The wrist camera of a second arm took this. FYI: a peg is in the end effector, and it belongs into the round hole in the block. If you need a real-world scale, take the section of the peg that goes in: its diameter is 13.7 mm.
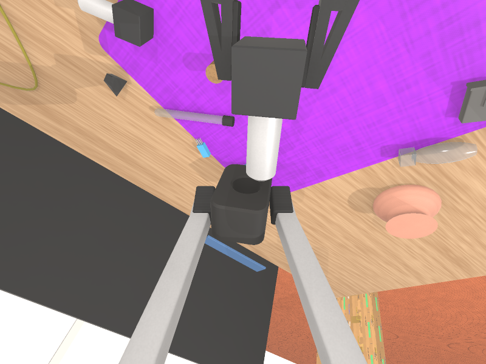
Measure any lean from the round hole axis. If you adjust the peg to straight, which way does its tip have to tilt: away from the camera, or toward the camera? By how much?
Toward the camera, 3 degrees

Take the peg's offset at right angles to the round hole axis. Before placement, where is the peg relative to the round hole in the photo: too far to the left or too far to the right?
It's too far to the right.

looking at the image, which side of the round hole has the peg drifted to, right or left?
right
